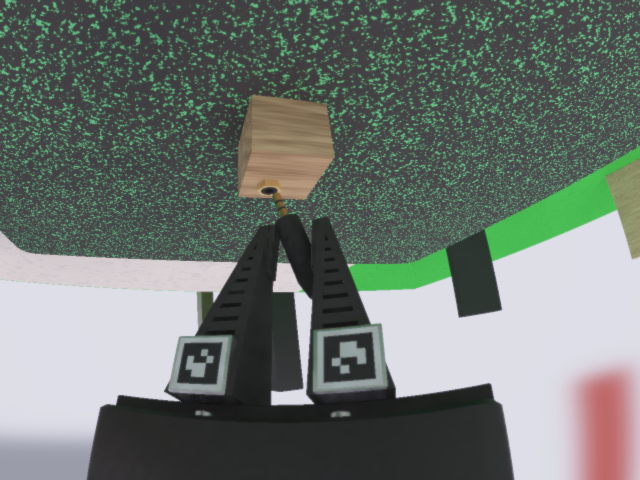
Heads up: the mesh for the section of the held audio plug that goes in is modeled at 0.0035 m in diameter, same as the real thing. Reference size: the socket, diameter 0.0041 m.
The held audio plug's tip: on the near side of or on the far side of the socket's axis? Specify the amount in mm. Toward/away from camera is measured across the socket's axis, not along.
Near side, 2 mm
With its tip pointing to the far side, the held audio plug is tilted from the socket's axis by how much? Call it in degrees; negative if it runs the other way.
+10
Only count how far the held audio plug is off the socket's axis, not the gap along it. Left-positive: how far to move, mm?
3 mm
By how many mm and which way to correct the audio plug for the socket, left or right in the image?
3 mm left
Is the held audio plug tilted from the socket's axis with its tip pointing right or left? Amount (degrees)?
Left, 15°
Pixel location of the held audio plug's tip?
(275, 194)
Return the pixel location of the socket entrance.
(269, 190)
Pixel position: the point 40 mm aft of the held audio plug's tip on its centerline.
(311, 279)
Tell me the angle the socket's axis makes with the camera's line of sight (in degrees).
63°
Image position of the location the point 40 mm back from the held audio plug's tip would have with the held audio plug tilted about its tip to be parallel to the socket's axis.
(282, 290)
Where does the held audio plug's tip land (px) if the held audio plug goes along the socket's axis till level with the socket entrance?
(275, 188)
